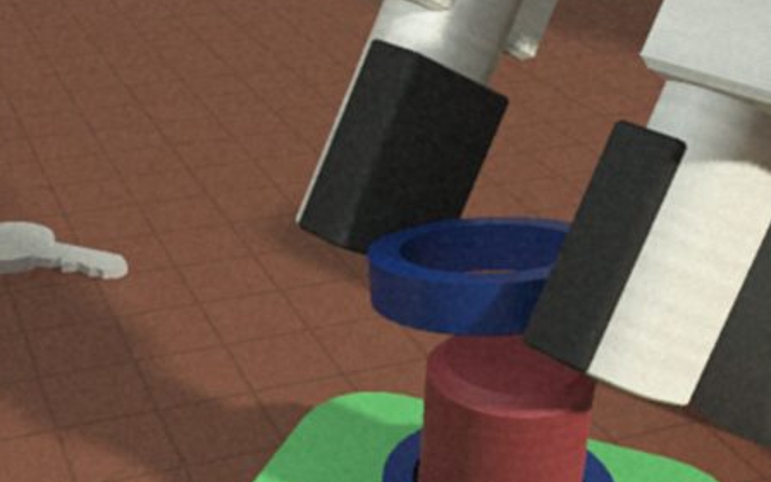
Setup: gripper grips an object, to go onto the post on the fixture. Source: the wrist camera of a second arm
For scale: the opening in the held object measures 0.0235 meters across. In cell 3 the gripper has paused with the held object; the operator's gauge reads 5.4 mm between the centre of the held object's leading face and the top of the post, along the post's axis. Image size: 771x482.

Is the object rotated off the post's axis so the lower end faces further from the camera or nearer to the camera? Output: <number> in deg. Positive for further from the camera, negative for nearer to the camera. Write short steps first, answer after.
If it were straight, the object would be seen about 62° from end-on
It's seen about 72° from end-on
Its top leans 72 - 62 = 10° further from the camera, so its lower end points nearer to the camera
Final answer: -10
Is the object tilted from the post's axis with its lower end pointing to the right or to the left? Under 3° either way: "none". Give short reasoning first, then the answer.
Lower end at (491, 296)
10 mm back along its center line: (489, 222)
If it were straight, that would be at (497, 226)
The difference has a component of 9.1 px to the left
At about 7.91 px/mm, that's 9.1 / 7.91 = 1.2 mm
Its top leans asin(1.2 / 10) = 7° that way, so its lower end points to the right
Final answer: right
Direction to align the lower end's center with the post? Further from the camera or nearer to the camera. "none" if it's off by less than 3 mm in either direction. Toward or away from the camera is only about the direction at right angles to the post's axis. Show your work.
Lower end at (491, 296), post at (511, 357)
Gap along the axis ≈ 5.4 mm
Pushed straight on, it lands at (488, 331)
Its miss has a component of 22.9 px further from the camera
Scale that way ≈ 3.84 px/mm
Offset = 22.9 / 3.84 = 6.0 mm
Final answer: nearer
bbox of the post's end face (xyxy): [442, 323, 581, 394]
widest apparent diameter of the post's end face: 139 px
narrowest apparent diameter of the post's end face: 70 px
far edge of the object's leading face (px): (497, 262)
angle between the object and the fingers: 27°
